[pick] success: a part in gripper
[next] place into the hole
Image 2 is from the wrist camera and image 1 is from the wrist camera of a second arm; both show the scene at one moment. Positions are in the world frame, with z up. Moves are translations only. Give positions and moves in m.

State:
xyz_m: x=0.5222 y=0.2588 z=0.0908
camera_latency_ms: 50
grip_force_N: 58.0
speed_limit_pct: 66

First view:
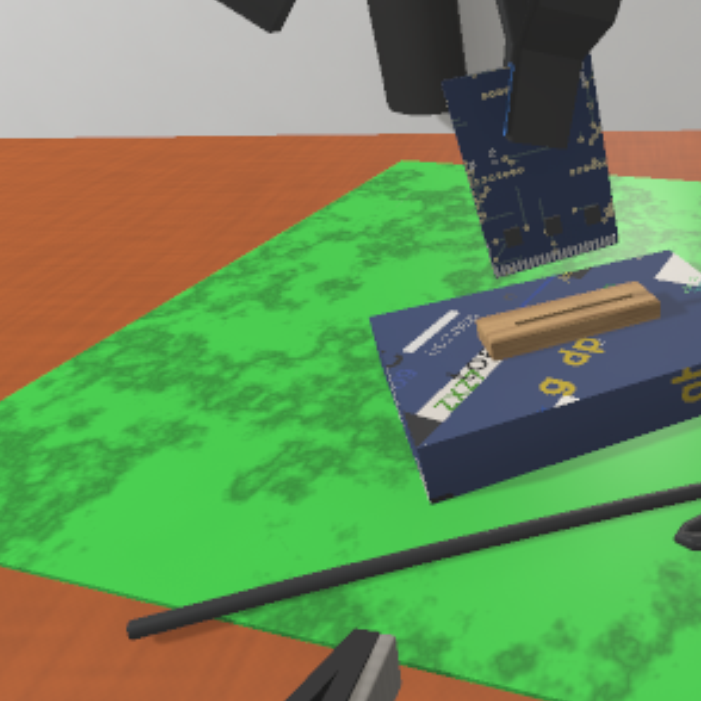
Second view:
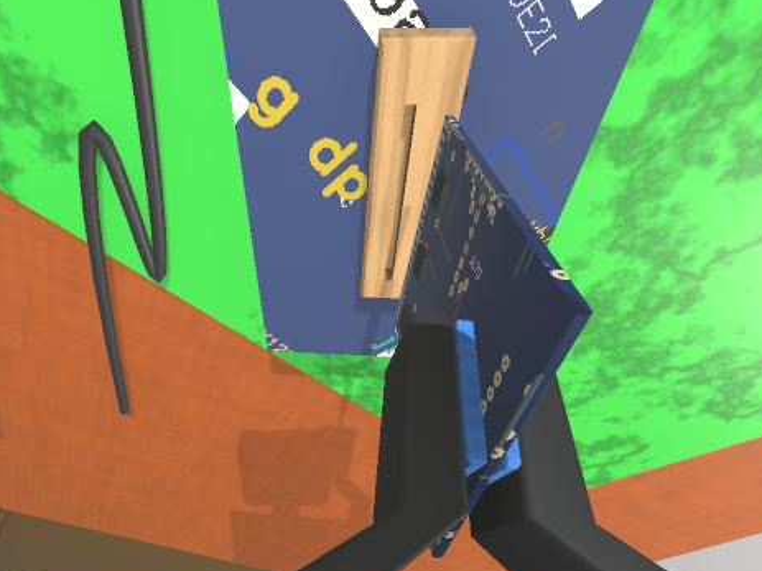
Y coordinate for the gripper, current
0.2588 m
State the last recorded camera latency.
50 ms
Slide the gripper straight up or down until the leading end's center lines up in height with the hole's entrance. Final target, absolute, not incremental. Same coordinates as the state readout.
x=0.5222 y=0.2588 z=0.0722
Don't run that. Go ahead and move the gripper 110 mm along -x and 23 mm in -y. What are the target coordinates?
x=0.4122 y=0.2358 z=0.0908
